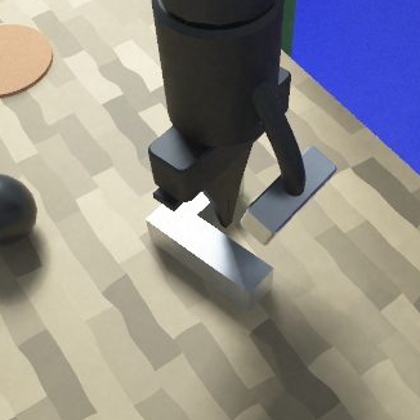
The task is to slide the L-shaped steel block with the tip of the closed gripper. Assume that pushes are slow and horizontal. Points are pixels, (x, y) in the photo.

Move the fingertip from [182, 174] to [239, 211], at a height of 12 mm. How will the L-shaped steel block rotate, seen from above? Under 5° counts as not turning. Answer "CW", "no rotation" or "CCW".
CW
